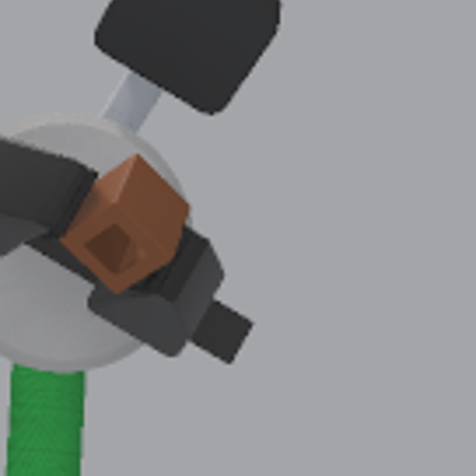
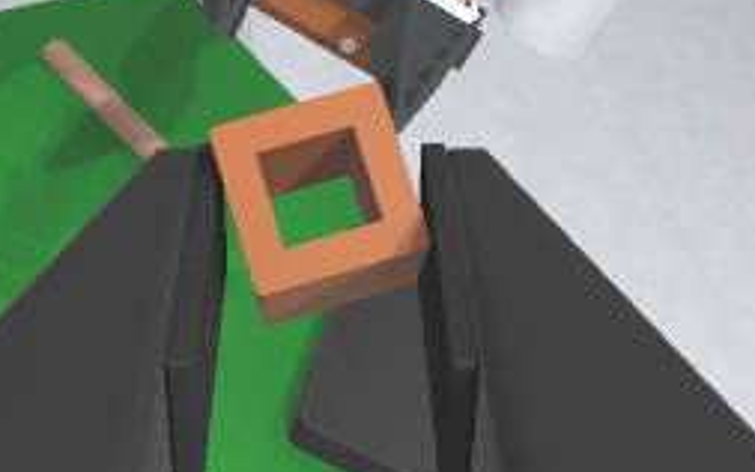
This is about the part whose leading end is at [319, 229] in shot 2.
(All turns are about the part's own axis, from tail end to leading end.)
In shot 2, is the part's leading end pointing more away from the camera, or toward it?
away
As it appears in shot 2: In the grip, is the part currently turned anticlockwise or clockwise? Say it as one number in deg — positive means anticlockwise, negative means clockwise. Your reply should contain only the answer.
+17
